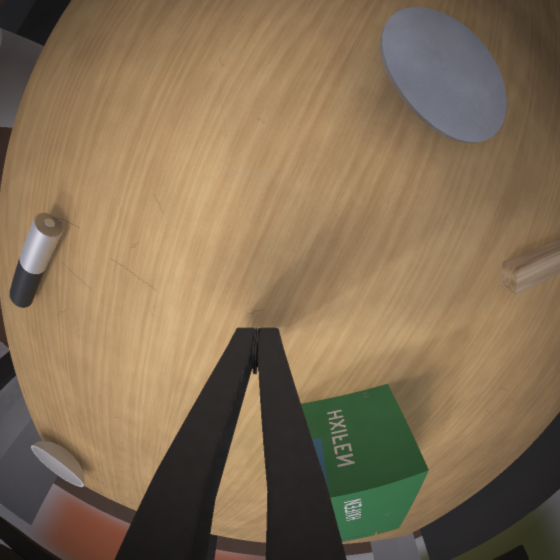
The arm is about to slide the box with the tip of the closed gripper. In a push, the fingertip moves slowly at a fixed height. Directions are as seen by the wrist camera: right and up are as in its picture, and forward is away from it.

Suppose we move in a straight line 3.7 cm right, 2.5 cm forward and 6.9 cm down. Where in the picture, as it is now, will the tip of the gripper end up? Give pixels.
[318, 427]

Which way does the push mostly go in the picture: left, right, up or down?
down

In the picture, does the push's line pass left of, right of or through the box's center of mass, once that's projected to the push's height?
Through it

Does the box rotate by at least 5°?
No.
